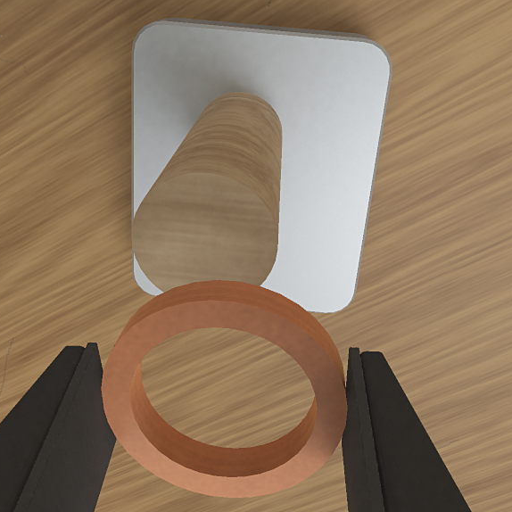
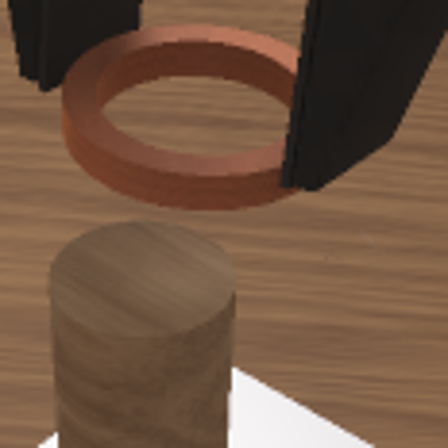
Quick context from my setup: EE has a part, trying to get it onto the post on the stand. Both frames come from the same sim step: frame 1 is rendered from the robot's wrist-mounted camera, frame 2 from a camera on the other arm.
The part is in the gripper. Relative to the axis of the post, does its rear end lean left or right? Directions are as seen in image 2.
Right

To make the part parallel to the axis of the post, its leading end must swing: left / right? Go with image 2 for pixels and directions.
Right

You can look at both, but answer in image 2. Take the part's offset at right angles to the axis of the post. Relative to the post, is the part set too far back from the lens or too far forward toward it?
Too far back from the lens, 14.6 mm.

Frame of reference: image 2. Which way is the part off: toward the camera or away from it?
Away from the camera, 14.6 mm.
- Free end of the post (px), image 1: [204, 242]
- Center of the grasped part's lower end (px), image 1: [227, 380]
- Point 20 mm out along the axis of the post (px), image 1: [175, 330]
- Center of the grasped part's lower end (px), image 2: [199, 131]
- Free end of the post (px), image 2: [142, 276]
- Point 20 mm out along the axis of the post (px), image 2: [142, 115]
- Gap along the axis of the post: 8.8 mm
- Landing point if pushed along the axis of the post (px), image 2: [197, 196]
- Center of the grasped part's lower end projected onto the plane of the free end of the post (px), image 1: [233, 339]
